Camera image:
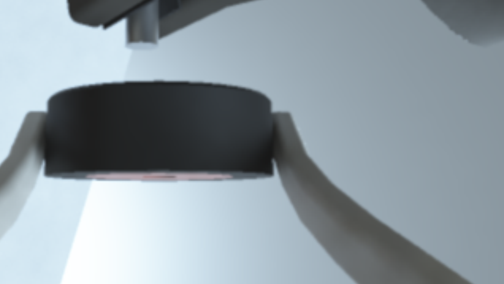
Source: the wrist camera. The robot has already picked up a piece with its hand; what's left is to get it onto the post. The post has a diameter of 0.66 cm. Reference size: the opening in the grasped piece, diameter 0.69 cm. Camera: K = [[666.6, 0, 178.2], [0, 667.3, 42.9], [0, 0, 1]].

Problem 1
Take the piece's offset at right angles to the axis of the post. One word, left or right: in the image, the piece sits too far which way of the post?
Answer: right
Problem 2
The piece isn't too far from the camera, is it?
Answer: No, it isn't.
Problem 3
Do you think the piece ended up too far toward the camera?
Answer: Yes
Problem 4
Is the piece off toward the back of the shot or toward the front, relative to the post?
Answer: Toward the front
